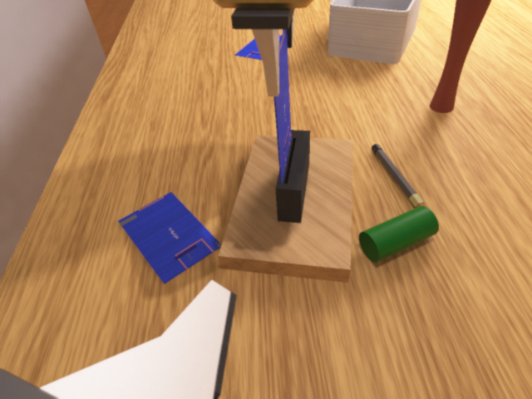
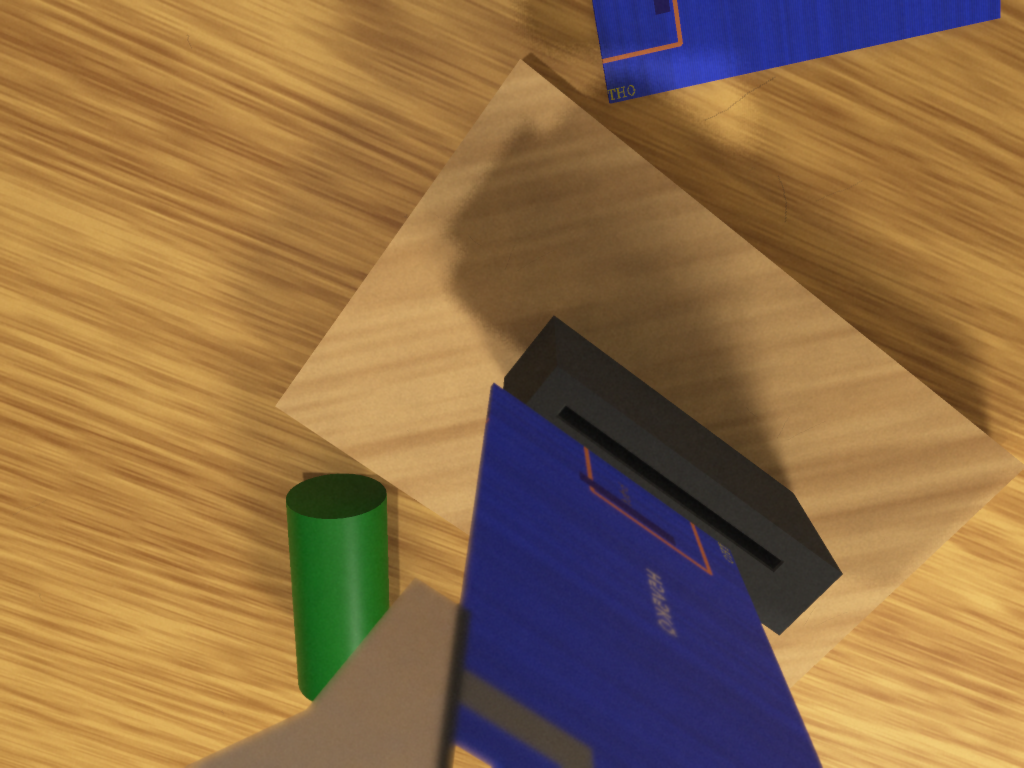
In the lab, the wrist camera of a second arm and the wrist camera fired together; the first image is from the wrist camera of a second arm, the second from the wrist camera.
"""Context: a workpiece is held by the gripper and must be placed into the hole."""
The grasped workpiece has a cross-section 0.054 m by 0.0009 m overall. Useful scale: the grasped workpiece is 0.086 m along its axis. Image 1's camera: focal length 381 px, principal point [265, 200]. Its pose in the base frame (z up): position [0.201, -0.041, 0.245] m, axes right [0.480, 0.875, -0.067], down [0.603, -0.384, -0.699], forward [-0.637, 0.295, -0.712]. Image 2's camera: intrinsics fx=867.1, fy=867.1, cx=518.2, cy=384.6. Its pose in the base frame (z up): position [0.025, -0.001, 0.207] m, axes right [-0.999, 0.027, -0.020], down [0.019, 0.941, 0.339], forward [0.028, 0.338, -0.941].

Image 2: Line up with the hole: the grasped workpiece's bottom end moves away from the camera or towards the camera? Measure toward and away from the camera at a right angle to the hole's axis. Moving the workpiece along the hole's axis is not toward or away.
away
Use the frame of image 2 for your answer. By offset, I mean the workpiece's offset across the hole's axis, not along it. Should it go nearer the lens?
No
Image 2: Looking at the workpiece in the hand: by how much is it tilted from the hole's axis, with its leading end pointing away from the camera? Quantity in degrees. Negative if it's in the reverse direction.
0.8
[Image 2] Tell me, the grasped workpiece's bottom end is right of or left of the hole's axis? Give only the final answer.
left
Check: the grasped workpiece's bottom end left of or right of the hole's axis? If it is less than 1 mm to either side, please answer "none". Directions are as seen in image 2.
left
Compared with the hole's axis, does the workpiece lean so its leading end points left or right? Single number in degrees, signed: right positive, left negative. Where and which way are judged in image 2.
-0.5
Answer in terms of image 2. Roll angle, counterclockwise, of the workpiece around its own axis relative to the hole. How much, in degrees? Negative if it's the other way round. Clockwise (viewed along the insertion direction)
0.1
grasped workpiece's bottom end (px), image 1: [286, 160]
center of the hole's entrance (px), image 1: [290, 159]
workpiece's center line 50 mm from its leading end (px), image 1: [282, 99]
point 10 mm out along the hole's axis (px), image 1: [289, 149]
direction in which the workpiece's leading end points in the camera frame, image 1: [0.08, 0.70, 0.71]
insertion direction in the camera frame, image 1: [0.07, 0.70, 0.71]
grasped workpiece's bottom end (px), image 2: [614, 470]
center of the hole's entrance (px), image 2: [673, 490]
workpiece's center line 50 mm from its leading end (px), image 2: [649, 638]
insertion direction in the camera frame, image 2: [0.02, -0.34, 0.94]
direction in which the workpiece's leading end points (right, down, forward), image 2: [0.02, -0.32, 0.95]
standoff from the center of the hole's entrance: 13.0 mm
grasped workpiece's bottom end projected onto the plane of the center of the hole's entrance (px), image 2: [608, 441]
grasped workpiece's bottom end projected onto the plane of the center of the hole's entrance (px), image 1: [286, 173]
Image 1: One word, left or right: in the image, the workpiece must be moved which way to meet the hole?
right
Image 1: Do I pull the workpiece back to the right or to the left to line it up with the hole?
right
